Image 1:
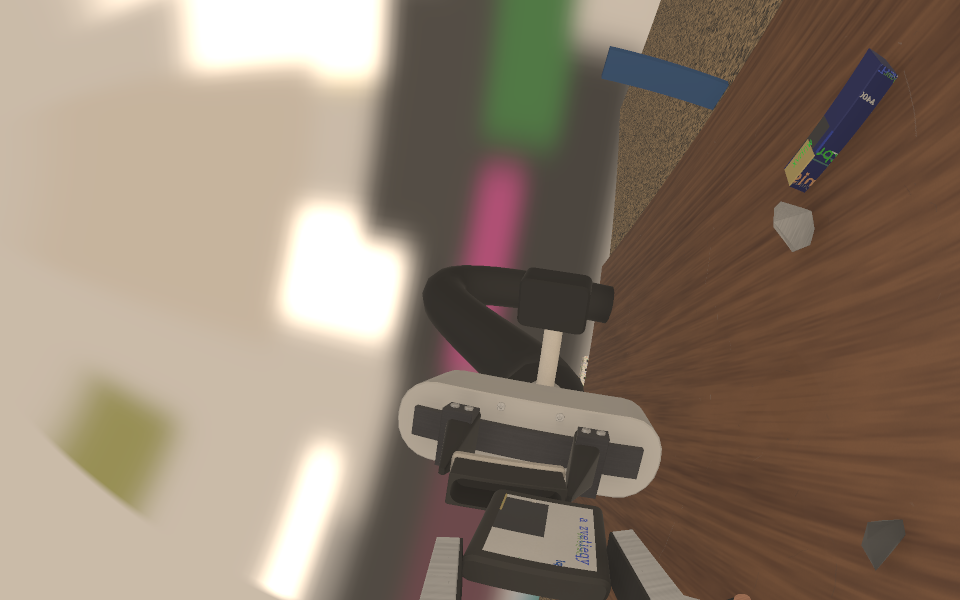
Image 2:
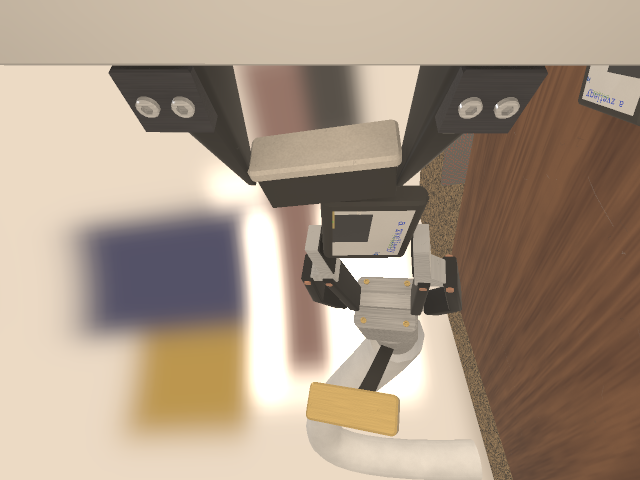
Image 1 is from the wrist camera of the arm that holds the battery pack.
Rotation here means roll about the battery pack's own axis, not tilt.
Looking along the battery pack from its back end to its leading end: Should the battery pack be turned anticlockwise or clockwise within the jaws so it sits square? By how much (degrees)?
8° anticlockwise
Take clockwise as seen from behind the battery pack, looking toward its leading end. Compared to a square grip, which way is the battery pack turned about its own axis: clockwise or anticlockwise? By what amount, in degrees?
8° clockwise
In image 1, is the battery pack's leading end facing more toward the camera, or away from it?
Away
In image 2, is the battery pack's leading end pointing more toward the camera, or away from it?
Toward
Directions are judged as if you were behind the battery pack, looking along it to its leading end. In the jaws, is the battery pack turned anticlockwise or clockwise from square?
Clockwise
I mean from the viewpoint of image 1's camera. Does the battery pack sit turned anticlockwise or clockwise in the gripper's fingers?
Clockwise
